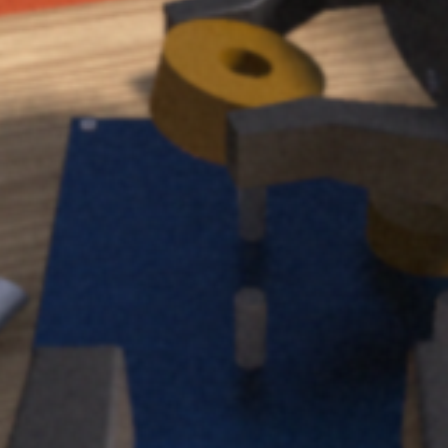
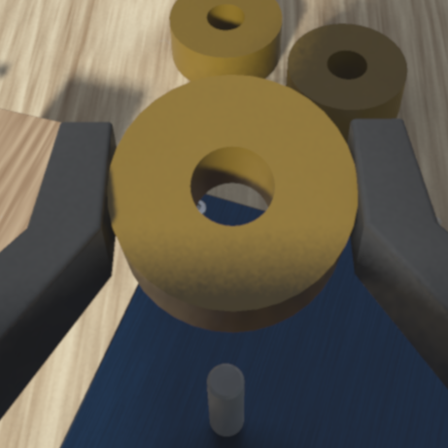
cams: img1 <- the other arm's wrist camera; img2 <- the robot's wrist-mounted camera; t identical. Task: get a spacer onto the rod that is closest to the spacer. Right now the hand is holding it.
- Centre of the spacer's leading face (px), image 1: (228, 123)
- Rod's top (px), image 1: (250, 296)
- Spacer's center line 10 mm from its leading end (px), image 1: (240, 78)
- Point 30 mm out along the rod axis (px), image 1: (251, 187)
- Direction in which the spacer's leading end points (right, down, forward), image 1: [-0.25, 0.75, 0.61]
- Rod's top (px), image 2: (225, 380)
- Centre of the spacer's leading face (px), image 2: (232, 218)
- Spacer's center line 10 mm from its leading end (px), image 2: (232, 194)
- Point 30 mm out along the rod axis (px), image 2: (223, 299)
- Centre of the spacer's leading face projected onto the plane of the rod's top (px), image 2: (233, 357)
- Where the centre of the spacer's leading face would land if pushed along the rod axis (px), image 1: (230, 296)
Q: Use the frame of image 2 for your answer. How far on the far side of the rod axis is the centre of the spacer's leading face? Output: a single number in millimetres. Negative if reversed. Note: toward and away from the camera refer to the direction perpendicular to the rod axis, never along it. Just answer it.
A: 4.2
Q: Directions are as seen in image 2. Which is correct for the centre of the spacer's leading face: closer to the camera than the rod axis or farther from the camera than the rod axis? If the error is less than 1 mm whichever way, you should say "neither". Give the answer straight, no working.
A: Farther
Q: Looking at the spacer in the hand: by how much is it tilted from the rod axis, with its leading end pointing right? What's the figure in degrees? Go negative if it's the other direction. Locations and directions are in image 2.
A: 0
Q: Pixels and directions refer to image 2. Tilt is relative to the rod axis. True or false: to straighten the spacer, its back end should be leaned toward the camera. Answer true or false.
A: false
